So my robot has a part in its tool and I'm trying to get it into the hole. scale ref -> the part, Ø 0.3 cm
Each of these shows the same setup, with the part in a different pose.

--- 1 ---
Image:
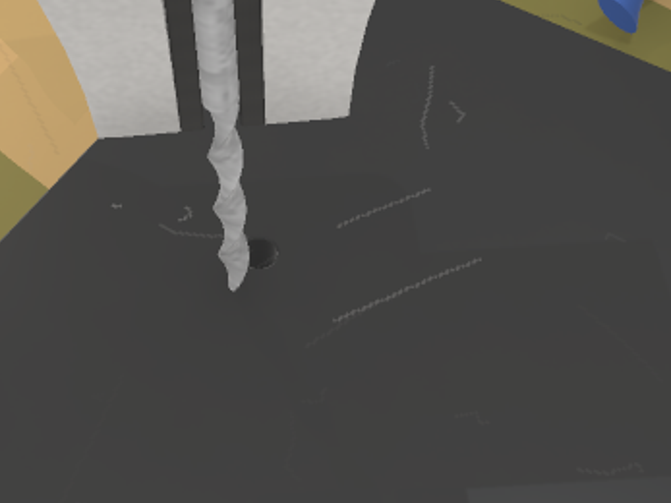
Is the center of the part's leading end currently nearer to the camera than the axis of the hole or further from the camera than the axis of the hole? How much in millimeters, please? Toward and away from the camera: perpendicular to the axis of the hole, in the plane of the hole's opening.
4 mm nearer

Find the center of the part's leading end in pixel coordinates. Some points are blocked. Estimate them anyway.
(235, 278)

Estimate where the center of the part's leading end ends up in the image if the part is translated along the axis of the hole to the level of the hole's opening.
(235, 282)

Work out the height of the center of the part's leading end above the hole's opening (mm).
1

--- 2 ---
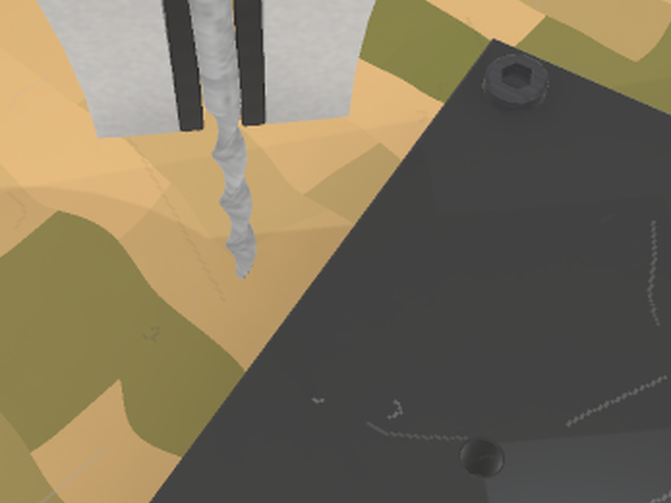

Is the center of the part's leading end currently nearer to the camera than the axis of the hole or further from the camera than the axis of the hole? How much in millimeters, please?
17 mm further

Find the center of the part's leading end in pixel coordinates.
(243, 266)

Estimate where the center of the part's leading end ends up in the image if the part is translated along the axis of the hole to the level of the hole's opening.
(244, 279)

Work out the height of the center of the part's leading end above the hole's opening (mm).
2

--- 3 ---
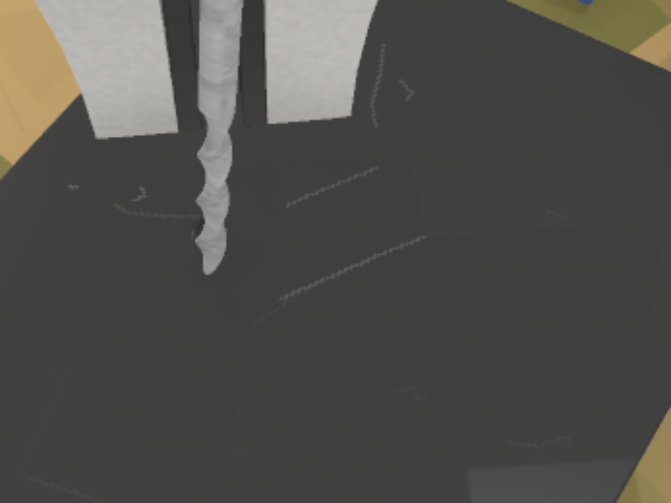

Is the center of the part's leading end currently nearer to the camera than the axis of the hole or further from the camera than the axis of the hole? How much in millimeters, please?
6 mm nearer

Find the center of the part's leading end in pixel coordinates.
(210, 261)

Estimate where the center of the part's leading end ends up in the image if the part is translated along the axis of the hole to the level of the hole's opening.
(211, 277)

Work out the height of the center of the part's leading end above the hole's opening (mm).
3

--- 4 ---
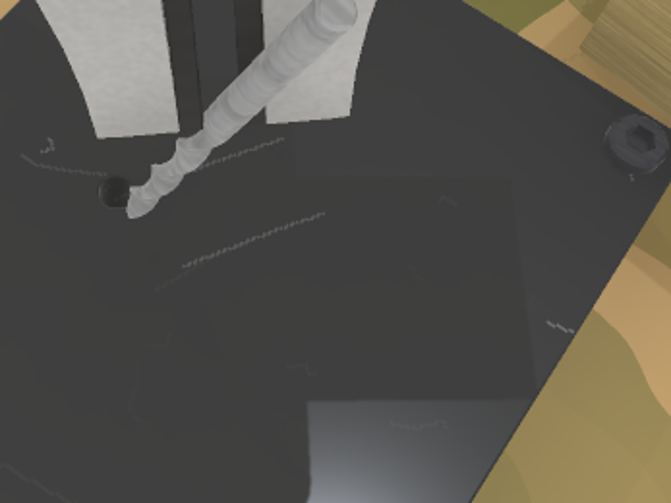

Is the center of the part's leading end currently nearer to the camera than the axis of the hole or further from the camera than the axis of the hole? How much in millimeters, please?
4 mm nearer

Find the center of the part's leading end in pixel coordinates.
(134, 204)

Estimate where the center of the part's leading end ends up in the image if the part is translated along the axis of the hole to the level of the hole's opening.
(132, 223)

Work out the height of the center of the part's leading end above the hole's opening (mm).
4

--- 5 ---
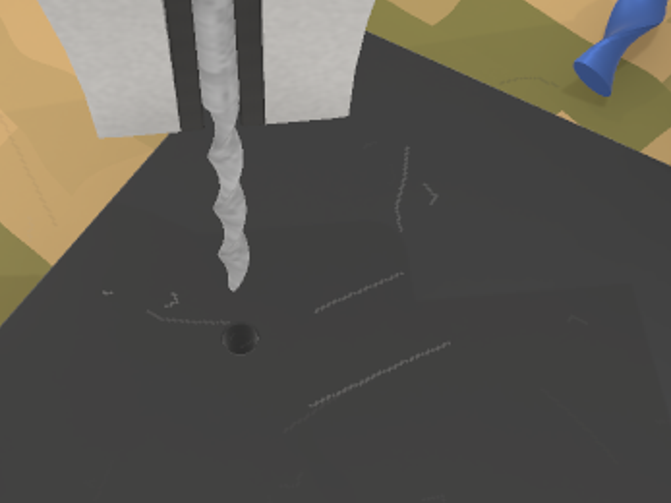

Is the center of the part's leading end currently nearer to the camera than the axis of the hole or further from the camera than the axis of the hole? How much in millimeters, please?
0 mm

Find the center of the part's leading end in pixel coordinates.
(235, 278)

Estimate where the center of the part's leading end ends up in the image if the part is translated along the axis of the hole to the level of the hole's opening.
(240, 337)

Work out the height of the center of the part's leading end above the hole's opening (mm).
12

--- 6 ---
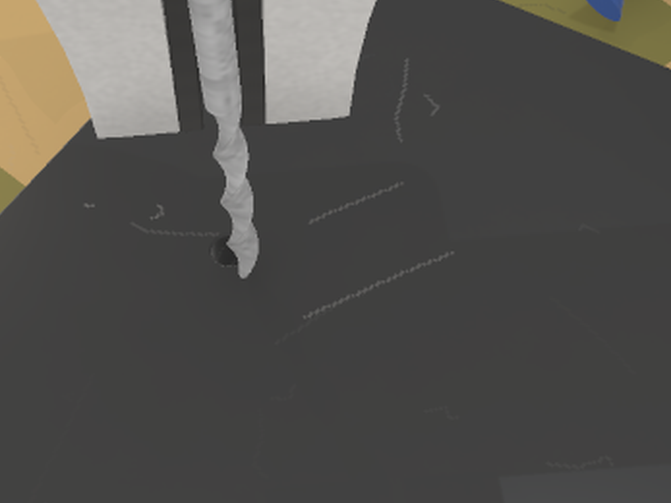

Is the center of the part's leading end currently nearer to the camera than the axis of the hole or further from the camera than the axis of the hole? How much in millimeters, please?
2 mm nearer

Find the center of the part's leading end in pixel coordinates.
(245, 265)

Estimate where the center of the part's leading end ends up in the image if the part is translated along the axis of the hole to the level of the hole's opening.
(245, 266)

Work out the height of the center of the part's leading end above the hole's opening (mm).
0

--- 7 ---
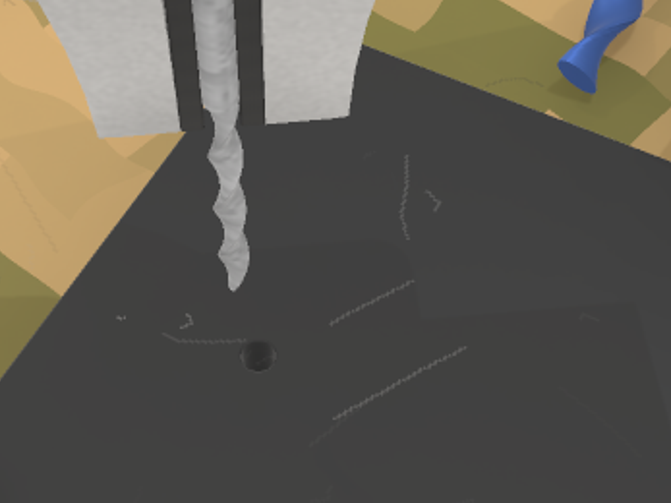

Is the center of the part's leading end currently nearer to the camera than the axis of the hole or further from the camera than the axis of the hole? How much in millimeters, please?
1 mm further

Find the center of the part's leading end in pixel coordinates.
(235, 278)

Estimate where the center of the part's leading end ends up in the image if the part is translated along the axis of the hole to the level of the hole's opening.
(240, 345)

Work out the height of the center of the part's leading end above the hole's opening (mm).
14

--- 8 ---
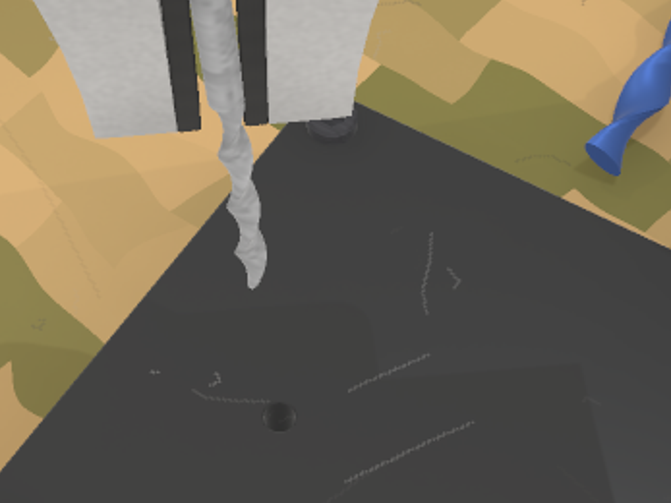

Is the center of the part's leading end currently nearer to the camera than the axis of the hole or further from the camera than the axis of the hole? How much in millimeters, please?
3 mm further

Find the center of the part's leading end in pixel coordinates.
(254, 276)

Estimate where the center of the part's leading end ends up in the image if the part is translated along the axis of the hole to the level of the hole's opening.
(261, 396)

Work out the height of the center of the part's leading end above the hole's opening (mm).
26
